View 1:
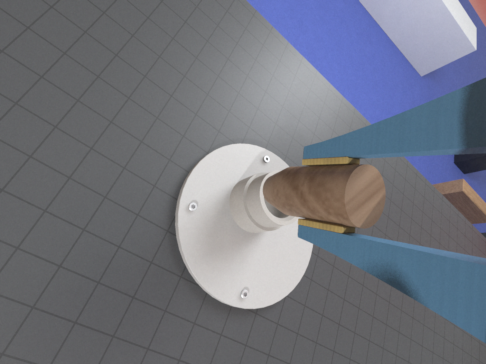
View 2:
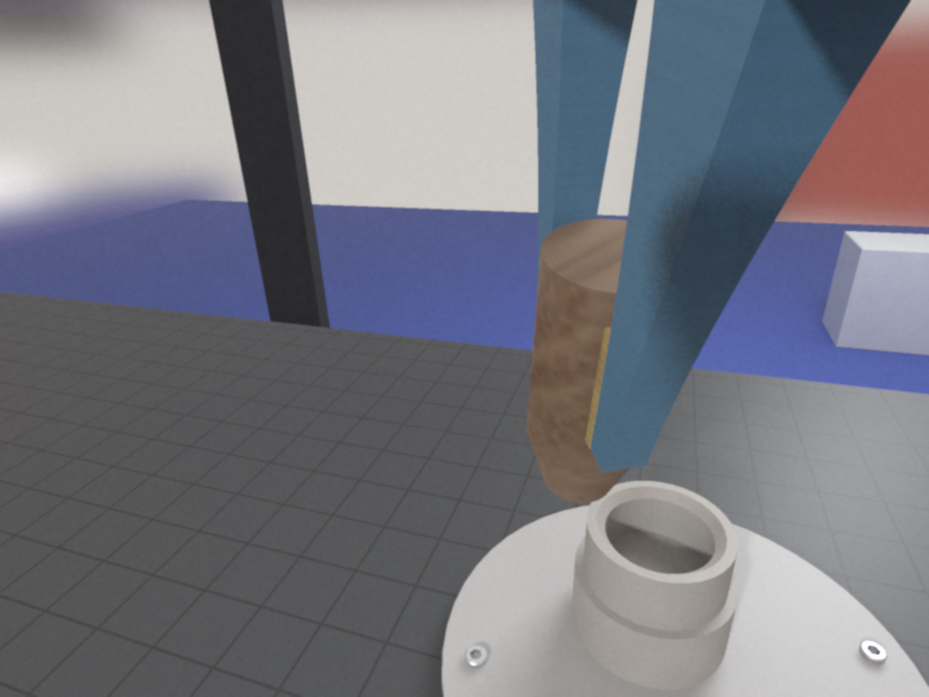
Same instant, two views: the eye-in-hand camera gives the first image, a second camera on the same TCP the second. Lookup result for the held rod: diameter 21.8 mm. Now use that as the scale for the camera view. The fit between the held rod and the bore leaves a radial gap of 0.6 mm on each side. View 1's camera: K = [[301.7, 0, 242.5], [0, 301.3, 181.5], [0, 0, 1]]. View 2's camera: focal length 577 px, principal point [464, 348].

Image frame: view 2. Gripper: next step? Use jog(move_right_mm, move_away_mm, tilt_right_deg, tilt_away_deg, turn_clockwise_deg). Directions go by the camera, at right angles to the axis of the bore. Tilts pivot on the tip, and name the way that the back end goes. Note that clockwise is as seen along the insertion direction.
jog(17.5, 9.2, -5, 13, 0)
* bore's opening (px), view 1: [282, 197]
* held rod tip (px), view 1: [274, 189]
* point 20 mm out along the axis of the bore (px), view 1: [307, 190]
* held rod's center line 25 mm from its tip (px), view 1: [312, 192]
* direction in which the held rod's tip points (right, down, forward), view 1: [-0.53, -0.02, 0.85]
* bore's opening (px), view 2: [659, 526]
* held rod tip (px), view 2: [577, 473]
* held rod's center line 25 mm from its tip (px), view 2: [593, 381]
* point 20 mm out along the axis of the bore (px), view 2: [670, 450]
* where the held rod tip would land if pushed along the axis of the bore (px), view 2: [573, 540]
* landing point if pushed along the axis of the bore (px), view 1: [253, 196]
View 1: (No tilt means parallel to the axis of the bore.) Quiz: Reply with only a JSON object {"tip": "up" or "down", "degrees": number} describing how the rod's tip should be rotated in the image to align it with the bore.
{"tip": "down", "degrees": 13}
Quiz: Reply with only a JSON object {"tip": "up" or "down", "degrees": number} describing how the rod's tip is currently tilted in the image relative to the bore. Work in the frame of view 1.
{"tip": "up", "degrees": 13}
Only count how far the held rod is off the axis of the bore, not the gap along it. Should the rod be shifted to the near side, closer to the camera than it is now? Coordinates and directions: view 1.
No
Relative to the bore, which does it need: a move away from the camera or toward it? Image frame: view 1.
away
